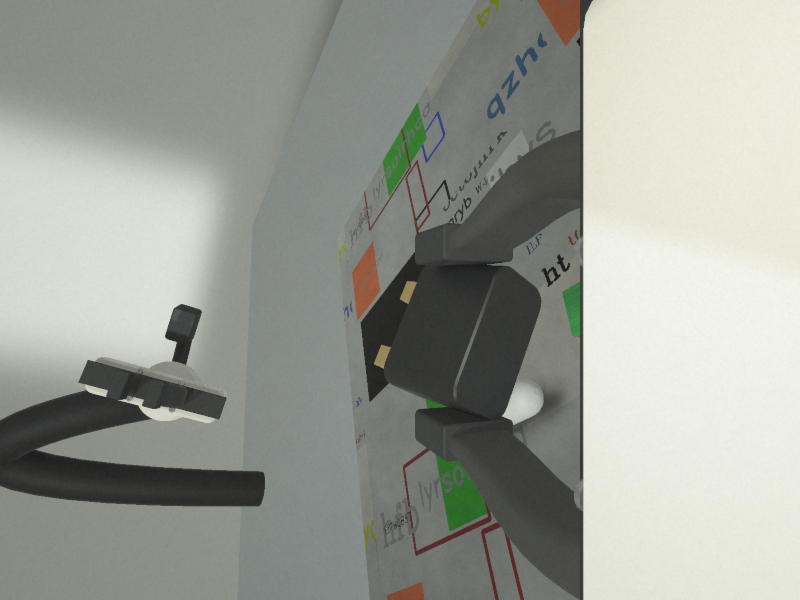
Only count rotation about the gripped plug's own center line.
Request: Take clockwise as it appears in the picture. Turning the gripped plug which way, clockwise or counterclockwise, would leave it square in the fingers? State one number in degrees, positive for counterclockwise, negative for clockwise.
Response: 24
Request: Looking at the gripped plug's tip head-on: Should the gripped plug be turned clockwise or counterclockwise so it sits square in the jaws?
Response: Clockwise
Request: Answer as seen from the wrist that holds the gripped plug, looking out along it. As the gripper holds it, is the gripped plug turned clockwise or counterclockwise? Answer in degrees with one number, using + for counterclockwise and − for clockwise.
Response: -24
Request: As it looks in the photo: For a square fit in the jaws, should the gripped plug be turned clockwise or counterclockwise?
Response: Counterclockwise
